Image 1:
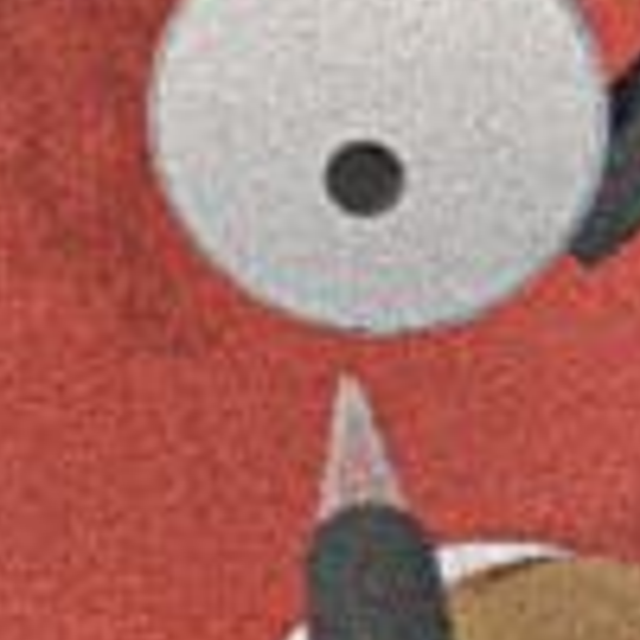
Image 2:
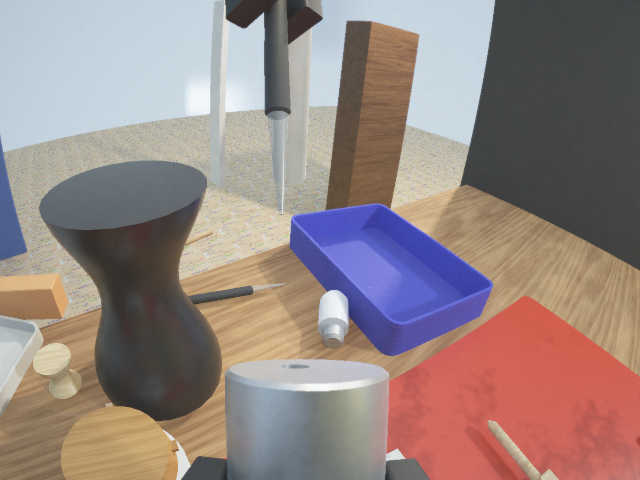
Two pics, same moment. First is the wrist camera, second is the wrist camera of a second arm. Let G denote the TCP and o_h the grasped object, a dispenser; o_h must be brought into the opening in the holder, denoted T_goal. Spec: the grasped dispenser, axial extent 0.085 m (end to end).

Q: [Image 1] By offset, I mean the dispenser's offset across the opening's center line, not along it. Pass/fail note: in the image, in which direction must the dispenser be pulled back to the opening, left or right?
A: Left

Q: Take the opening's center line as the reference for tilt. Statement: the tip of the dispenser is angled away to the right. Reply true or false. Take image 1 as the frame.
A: false

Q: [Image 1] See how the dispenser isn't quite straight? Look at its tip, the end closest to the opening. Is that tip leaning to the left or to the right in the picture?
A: Left

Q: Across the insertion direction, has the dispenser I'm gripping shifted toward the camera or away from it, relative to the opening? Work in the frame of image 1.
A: It has shifted away from the camera.

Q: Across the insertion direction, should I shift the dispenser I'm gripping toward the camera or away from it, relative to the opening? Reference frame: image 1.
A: I should shift it toward the camera.
